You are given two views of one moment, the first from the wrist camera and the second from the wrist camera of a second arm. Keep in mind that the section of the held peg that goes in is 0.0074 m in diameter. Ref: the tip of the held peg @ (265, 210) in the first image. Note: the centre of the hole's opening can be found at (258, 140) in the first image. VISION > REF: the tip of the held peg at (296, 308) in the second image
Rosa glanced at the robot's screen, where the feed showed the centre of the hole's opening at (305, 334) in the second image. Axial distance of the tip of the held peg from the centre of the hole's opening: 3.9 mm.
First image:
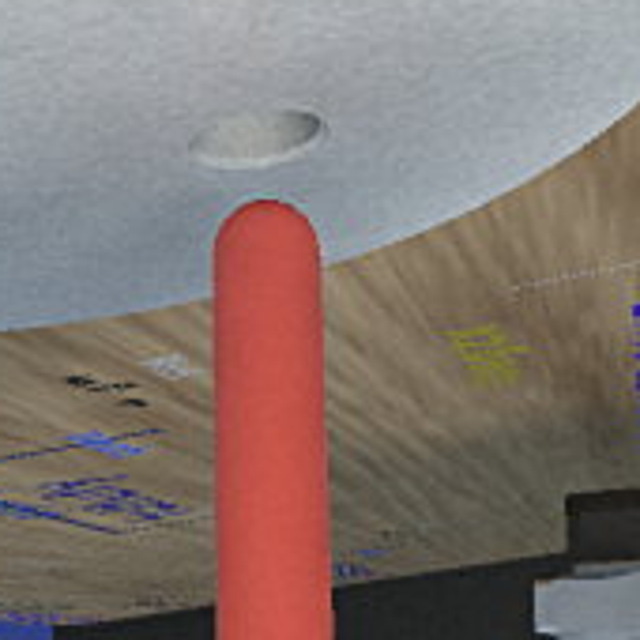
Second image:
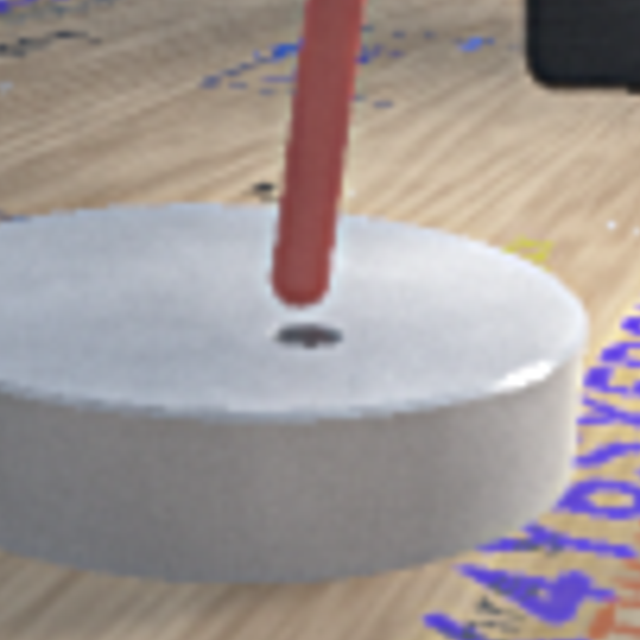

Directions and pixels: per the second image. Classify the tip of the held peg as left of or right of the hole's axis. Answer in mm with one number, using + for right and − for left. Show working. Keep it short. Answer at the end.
Tip at (296, 308), hole at (305, 334)
Gap along the axis ≈ 3.9 mm
Pushed straight in, it lands at (295, 338)
Its miss has a component of 10.2 px left
Scale that way ≈ 8.13 px/mm
Offset = 10.2 / 8.13 = 1.3 mm
=> -1.3
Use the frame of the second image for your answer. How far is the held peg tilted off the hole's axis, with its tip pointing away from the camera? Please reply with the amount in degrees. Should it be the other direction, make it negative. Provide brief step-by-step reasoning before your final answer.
If it were straight, the held peg would be seen about 73° from end-on
It's seen about 90° from end-on
Its back end leans 90 - 73 = 17° farther from the camera, so its tip points closer to the camera
=> -17
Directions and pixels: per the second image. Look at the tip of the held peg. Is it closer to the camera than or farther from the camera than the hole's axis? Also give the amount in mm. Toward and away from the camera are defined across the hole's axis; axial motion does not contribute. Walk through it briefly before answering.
The second image: tip at (296, 308), hole at (305, 334)
The first image: tip at (265, 210), hole at (258, 140)
Let g be the gap along the axis, d the offset away from the second image's camera, and s the offset to the right in the second image
s ≈ -1.3 mm
In the second image it looks 3.2 mm out along the axis: 0.95 g + 0.31 d = 3.2
In the first image it looks 4.4 mm out along the axis: 0.93 g - 0.3 d - 0.19 s = 4.4
Solving: g = 3.9 mm, d = -1.7 mm
=> 1.7 mm closer
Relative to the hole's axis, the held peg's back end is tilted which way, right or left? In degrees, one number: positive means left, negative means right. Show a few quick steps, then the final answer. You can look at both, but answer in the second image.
Tip at (296, 308)
30 mm back along its center line: (327, 65)
If it were straight, that would be at (308, 64)
The difference has a component of 19.0 px right
At about 8.33 px/mm, that's 19.0 / 8.33 = 2.3 mm
Its back end leans asin(2.3 / 30) = 4° that way, so its tip points left
=> -4
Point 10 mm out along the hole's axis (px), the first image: (277, 290)
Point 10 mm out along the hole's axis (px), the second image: (309, 256)
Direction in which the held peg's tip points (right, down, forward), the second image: [-0.12, 0.99, 0.03]
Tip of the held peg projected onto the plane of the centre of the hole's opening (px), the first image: (258, 153)
